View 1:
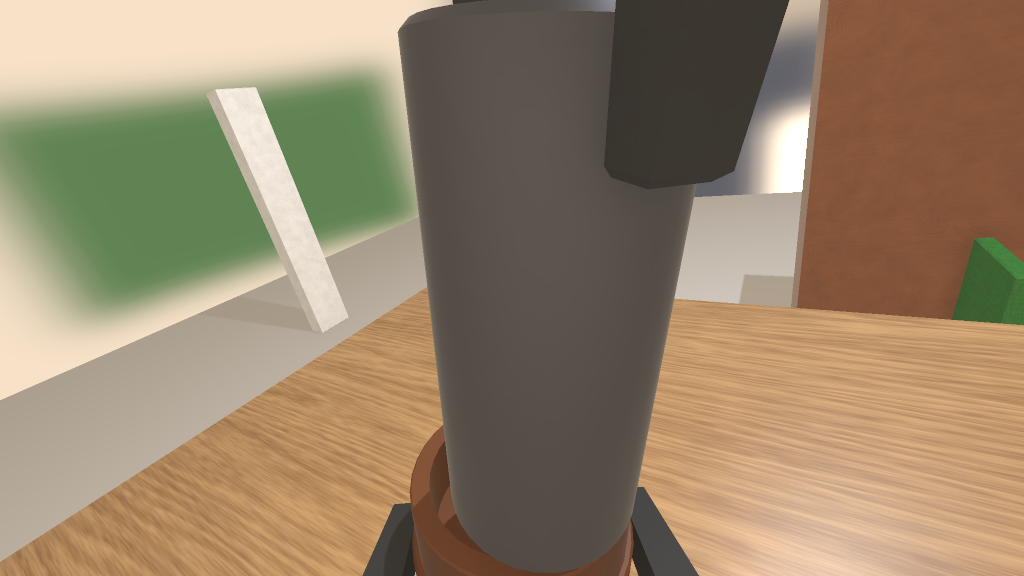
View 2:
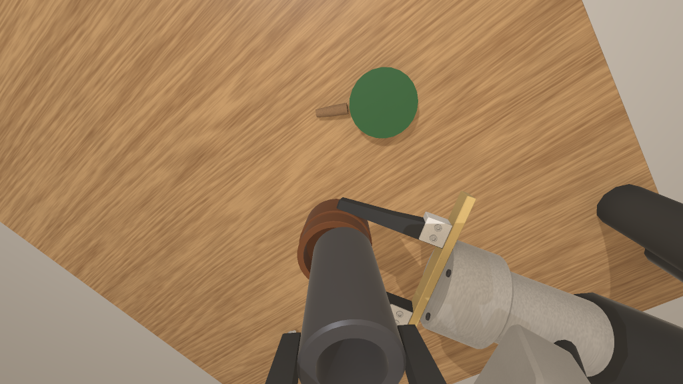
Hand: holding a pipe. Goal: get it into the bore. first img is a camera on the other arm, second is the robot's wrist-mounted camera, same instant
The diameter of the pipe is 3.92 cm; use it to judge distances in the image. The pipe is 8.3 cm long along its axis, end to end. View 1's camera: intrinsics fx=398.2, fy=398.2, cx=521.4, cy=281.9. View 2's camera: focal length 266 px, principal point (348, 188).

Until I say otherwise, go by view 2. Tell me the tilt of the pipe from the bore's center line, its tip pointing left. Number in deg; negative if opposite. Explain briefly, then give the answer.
Tip at (343, 254)
50 mm back along its center line: (347, 306)
If it were straight, that would be at (341, 306)
The difference has a component of 5.5 px right
At about 2.12 px/mm, that's 5.5 / 2.12 = 2.6 mm
Its rear end leans asin(2.6 / 50) = 3° that way, so its tip points left
Final answer: 3

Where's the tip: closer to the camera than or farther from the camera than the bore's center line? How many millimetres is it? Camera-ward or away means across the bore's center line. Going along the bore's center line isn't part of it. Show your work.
View 2: tip at (343, 254), bore at (334, 256)
View 1: tip at (541, 474), bore at (521, 466)
Let g be the gap along the axis, d the offset away from view 2's camera, and s the offset to the right in view 2
s ≈ 5.6 mm
In view 2 it looks -1.6 mm out along the axis: 0.48 g + 0.88 d - 0.03 s = -1.6
In view 1 it looks -1.7 mm out along the axis: 0.67 g - 0.22 d - 0.71 s = -1.7
Solving: g = 2.4 mm, d = -3.0 mm
Final answer: 3.0 mm closer

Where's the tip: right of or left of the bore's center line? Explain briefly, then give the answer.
Tip at (343, 254), bore at (334, 256)
Gap along the axis ≈ 2.4 mm
Pushed straight in, it lands at (343, 253)
Its miss has a component of 8.4 px right
Scale that way ≈ 1.5 px/mm
Offset = 8.4 / 1.5 = 5.6 mm
Final answer: right
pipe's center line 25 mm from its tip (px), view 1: (545, 384)
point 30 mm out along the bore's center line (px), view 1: (518, 356)
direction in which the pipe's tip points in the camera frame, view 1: [0.00, 0.90, 0.44]
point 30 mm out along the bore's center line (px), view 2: (332, 283)
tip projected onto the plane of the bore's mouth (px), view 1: (541, 482)

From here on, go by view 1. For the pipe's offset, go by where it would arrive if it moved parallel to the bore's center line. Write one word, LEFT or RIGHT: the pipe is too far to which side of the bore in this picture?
RIGHT

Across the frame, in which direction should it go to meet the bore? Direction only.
left
